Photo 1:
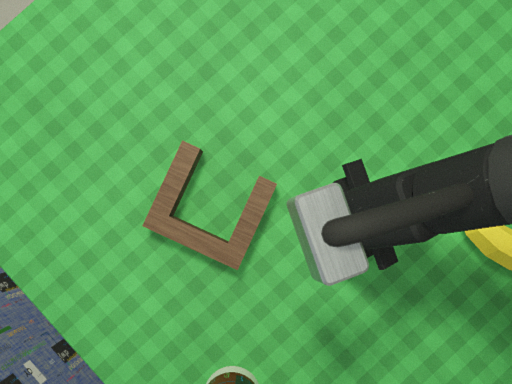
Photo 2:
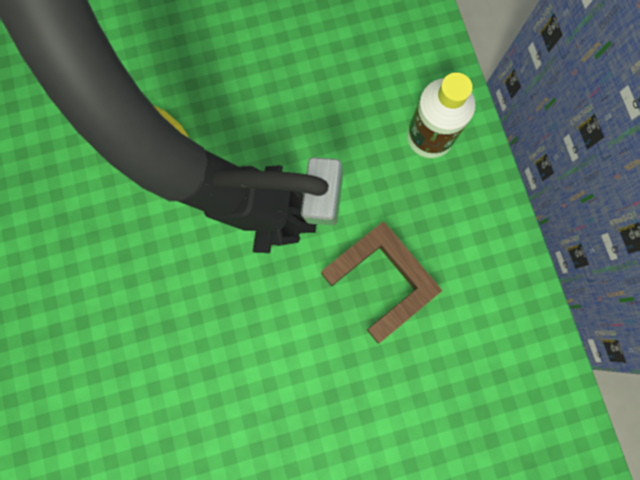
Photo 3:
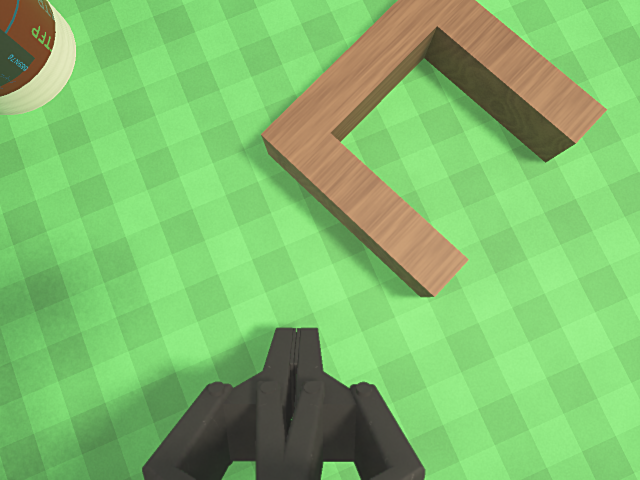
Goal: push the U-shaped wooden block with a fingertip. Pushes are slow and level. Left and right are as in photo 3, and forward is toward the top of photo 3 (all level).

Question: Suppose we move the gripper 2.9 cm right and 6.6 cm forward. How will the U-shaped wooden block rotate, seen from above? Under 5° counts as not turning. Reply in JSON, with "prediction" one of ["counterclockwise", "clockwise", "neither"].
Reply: {"prediction": "neither"}

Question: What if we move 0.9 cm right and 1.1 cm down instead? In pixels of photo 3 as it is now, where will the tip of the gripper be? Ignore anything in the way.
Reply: [321, 350]
